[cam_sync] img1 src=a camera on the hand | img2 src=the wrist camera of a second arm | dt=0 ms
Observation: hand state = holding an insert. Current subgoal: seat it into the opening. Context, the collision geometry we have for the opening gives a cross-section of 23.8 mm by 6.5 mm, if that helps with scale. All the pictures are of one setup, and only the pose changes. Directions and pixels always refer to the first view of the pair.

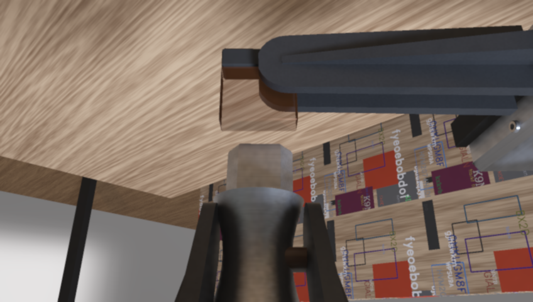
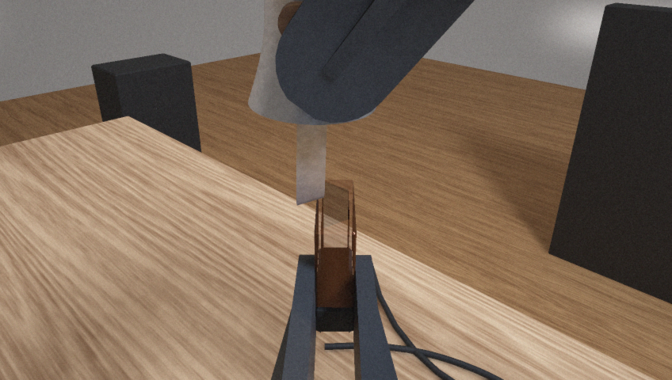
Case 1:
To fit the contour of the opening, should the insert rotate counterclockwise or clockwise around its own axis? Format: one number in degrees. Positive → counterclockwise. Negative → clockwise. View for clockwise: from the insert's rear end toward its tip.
-2

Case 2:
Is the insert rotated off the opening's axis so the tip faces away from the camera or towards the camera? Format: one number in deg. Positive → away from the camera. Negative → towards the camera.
2

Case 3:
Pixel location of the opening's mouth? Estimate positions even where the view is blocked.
[258, 125]

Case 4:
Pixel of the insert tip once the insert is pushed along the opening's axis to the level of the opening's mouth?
[259, 133]

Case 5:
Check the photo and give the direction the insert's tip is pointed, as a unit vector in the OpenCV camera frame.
[0.01, -0.90, 0.43]

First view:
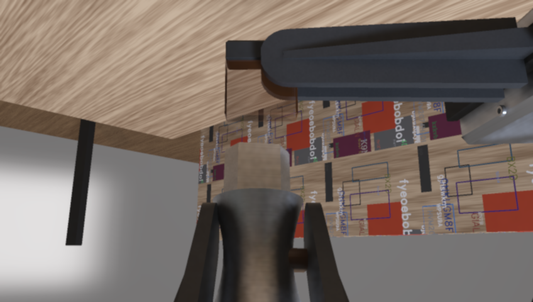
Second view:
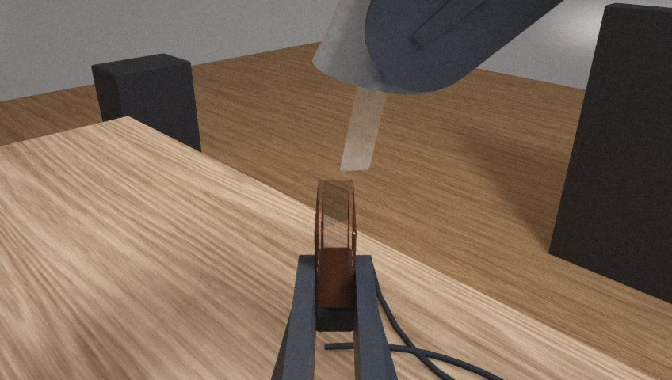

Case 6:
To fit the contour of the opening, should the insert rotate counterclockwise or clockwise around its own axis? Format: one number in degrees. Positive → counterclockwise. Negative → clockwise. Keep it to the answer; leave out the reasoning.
7

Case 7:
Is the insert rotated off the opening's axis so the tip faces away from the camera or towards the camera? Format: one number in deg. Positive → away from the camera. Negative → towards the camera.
10

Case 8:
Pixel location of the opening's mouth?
[261, 117]

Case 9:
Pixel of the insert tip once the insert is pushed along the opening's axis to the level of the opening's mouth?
[258, 113]

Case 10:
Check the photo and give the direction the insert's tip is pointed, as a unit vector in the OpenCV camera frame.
[0.00, -0.91, 0.41]

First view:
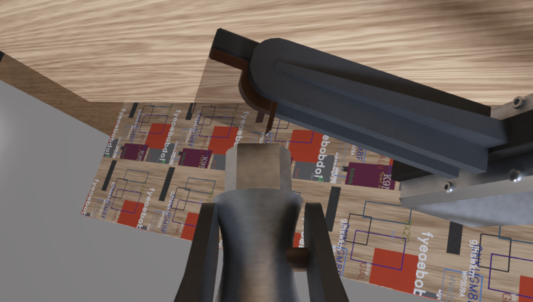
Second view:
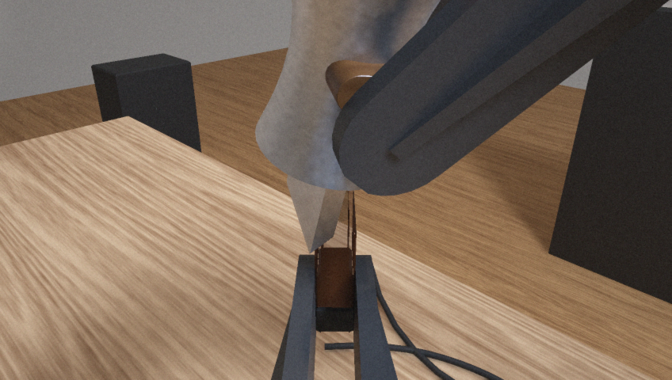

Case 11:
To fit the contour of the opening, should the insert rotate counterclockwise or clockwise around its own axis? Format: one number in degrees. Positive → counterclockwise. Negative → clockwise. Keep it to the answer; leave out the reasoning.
-17

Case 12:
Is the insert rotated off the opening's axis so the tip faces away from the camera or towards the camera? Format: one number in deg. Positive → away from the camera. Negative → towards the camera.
9

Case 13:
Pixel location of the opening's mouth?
[230, 122]

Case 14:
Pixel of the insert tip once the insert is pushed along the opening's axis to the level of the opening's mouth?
[260, 137]

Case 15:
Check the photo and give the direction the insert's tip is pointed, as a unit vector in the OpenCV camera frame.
[0.00, -0.91, 0.41]

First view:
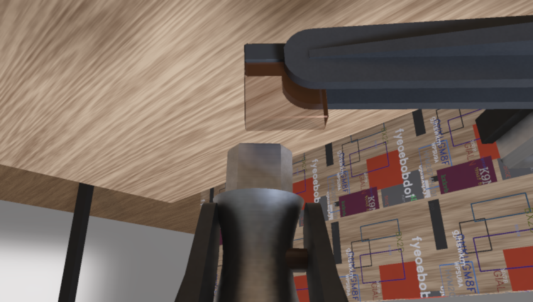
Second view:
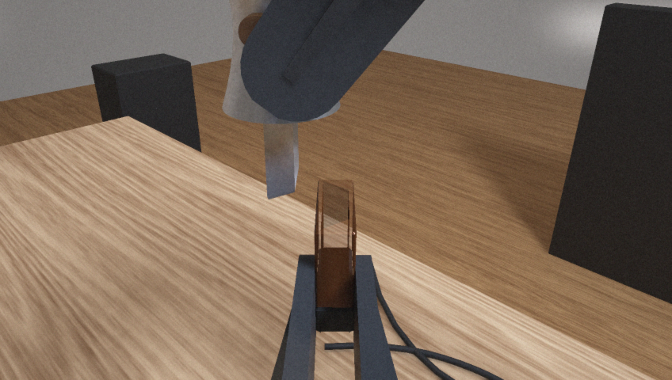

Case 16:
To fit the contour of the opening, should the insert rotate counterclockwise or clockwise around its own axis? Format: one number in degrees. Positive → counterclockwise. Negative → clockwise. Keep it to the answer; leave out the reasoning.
0

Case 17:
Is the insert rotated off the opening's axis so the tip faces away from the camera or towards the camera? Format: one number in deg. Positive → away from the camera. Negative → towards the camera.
0

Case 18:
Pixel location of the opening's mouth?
[286, 124]

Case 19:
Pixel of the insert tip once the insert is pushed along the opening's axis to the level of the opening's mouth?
[259, 141]

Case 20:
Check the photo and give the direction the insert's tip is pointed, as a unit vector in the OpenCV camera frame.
[0.01, -0.91, 0.40]

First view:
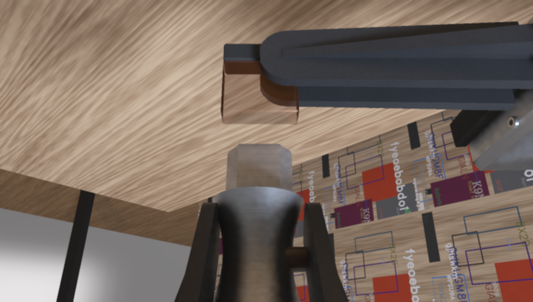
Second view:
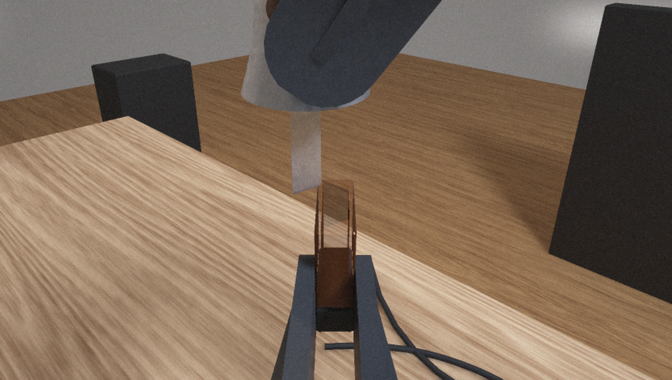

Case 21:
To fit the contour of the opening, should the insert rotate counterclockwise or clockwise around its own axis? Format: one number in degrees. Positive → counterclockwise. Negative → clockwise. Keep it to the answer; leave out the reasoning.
-2

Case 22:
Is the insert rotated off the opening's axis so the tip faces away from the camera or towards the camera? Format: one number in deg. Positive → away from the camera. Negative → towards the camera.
0

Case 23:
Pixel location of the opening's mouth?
[259, 118]

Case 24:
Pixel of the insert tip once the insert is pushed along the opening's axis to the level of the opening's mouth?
[259, 127]

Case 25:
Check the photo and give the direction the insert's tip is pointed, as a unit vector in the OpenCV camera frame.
[0.01, -0.90, 0.44]
